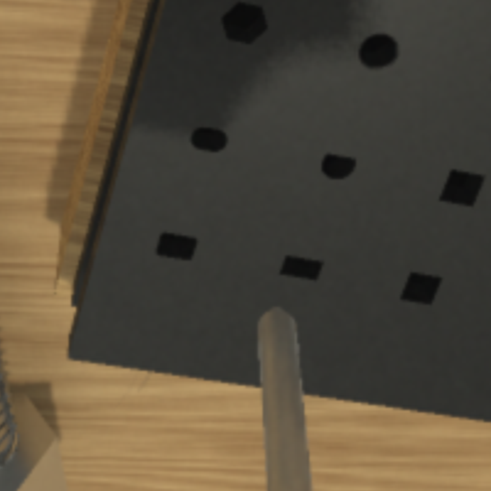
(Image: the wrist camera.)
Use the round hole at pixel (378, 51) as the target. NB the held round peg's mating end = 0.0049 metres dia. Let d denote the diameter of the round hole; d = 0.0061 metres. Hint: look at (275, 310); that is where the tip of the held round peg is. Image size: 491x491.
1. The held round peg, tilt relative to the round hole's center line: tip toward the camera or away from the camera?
away

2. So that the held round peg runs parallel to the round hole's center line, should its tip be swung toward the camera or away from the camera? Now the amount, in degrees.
1.5° toward
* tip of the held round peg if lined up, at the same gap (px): (446, 183)
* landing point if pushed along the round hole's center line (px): (244, 157)

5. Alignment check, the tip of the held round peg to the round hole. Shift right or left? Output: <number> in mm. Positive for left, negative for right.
-26

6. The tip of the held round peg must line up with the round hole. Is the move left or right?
right

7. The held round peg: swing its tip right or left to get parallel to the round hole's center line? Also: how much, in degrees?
4.4° left

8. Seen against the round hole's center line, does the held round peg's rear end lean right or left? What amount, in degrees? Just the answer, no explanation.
4.4° left
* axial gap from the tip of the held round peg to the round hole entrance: 38 mm
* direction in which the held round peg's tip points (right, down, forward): [-0.01, -0.37, 0.93]
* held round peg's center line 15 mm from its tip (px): (282, 395)

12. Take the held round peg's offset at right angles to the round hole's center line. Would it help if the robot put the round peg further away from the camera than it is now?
No

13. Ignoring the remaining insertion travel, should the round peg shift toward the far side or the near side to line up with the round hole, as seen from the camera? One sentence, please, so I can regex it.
It should shift toward the near side.
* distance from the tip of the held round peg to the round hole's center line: 29 mm
